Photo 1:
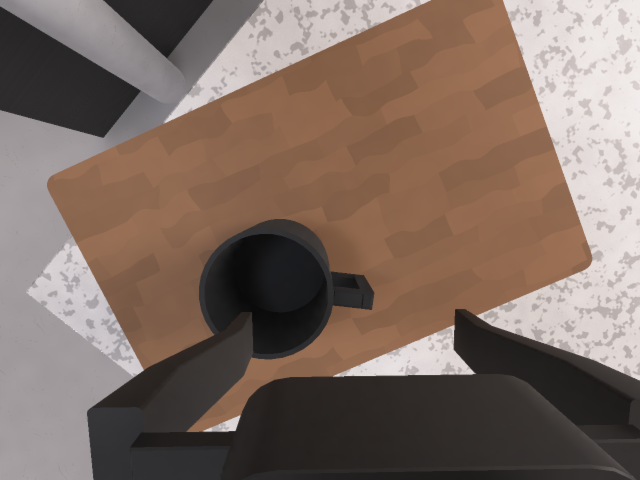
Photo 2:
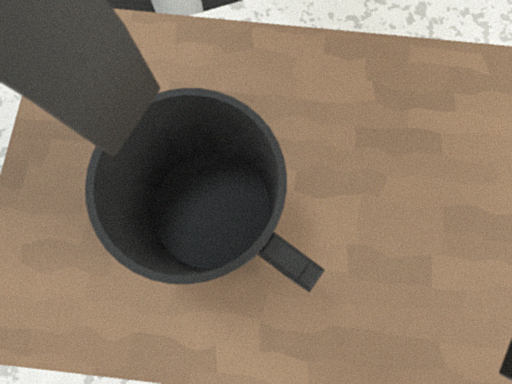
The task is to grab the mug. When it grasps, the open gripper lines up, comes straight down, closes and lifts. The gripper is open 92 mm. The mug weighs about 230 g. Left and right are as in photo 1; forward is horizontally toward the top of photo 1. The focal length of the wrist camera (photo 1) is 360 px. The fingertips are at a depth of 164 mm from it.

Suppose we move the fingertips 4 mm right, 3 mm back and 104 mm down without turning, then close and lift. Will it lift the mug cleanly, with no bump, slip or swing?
Yes

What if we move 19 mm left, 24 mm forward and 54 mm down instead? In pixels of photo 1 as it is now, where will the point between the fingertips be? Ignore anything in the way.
(312, 258)

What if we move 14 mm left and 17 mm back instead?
(322, 366)

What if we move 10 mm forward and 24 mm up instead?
(360, 329)

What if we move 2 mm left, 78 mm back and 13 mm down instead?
(345, 466)

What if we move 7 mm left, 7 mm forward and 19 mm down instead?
(336, 303)

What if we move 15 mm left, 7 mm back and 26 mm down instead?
(320, 325)

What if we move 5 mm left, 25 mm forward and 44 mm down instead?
(337, 260)

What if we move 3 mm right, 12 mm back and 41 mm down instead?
(350, 324)
